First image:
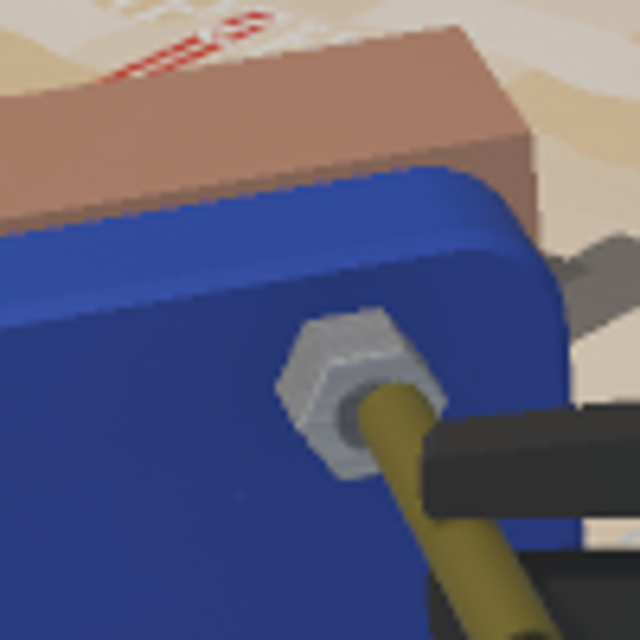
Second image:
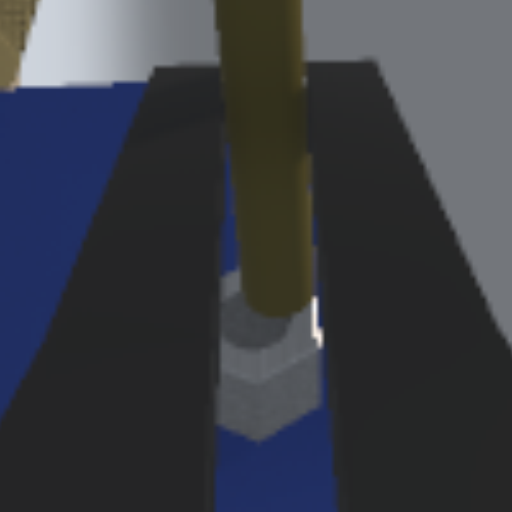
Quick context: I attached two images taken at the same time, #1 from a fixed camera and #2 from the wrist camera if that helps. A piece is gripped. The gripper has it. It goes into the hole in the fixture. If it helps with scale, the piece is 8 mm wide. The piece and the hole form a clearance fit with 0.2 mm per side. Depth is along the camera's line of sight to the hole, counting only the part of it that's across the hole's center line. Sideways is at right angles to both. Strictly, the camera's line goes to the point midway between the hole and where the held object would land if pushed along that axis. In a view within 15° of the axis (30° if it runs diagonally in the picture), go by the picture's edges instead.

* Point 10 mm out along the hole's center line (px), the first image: (395, 456)
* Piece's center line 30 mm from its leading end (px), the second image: (263, 84)
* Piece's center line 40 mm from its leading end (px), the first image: (494, 598)
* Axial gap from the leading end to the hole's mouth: 6.4 mm
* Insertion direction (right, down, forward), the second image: [0.00, 0.82, 0.58]
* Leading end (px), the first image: (394, 416)
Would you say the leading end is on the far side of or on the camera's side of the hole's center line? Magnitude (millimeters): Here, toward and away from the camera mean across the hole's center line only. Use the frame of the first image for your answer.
Camera's side, 2.3 mm
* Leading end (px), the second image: (278, 287)
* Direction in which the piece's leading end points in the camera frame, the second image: [0.03, 0.81, 0.59]
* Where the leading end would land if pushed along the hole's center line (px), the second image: (279, 325)
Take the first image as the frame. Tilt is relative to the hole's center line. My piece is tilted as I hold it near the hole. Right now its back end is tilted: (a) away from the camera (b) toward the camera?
a
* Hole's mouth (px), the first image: (373, 416)
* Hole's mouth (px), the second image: (253, 318)
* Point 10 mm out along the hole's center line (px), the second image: (251, 258)
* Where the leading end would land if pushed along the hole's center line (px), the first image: (380, 390)
